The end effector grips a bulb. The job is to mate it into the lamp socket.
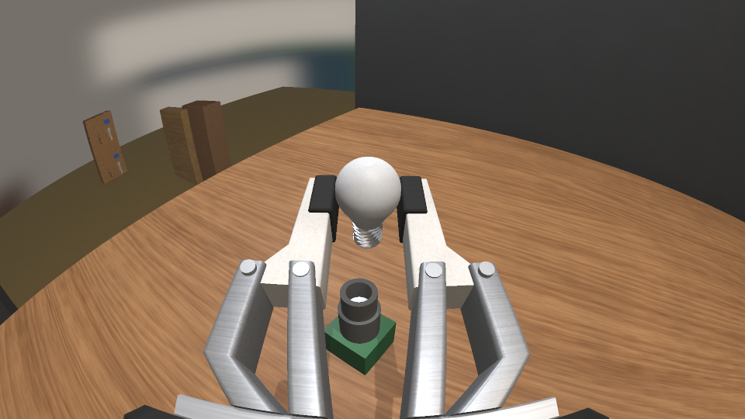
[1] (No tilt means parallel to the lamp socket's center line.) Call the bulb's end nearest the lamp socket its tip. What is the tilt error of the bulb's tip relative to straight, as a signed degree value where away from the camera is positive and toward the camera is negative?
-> +12°
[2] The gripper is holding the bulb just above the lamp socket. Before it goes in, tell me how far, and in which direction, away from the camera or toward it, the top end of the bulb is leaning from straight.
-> 12 degrees, toward the camera
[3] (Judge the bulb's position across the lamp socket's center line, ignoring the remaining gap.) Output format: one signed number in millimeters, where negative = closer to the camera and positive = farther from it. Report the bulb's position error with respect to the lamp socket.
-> -5.6
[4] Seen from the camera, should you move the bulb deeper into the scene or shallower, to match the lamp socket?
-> Deeper
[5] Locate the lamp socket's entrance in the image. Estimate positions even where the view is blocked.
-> (358, 291)
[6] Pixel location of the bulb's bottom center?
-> (367, 237)
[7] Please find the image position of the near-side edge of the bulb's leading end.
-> (367, 248)
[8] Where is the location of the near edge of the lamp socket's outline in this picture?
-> (358, 302)
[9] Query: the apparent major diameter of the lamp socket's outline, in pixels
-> 26
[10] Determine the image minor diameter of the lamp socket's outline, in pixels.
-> 20
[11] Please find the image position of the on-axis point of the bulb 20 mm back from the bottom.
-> (367, 202)
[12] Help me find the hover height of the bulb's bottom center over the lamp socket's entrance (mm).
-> 40.0
